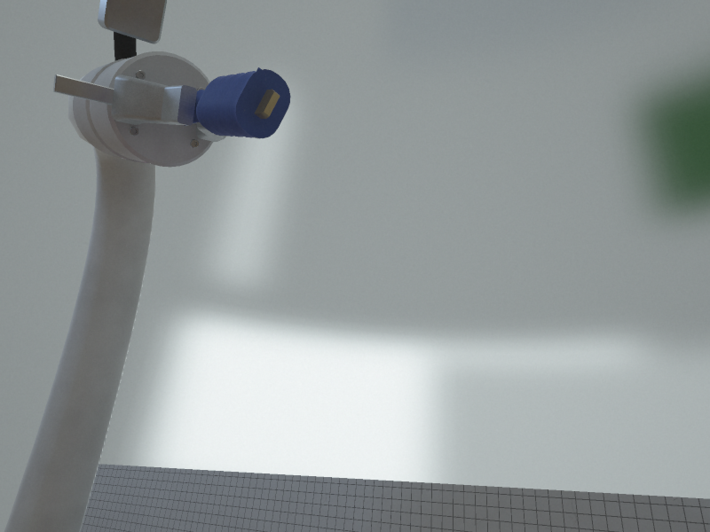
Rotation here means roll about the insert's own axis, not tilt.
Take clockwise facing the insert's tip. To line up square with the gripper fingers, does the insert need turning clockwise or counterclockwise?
counterclockwise
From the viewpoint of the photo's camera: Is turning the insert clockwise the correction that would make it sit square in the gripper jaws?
no
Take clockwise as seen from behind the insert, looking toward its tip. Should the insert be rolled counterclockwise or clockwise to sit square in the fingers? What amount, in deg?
clockwise, 20.6°
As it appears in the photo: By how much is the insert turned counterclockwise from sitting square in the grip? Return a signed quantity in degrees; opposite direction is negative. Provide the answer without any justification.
-20.6
